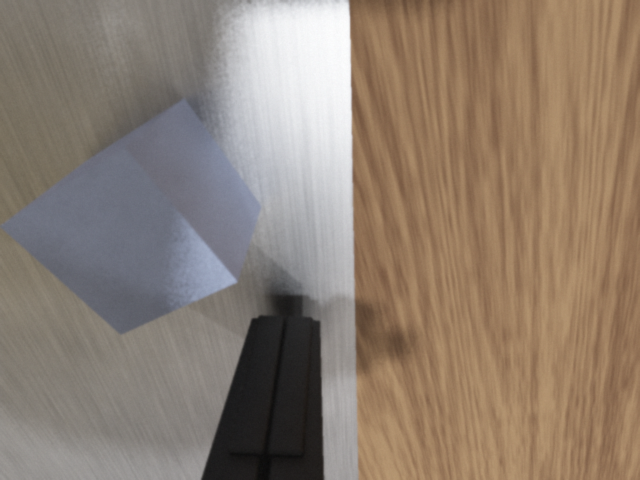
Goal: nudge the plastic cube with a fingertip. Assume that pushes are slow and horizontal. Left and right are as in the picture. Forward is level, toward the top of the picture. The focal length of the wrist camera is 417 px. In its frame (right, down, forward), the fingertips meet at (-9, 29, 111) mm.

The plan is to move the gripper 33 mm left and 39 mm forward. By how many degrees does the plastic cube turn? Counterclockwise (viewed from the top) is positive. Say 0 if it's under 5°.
-36
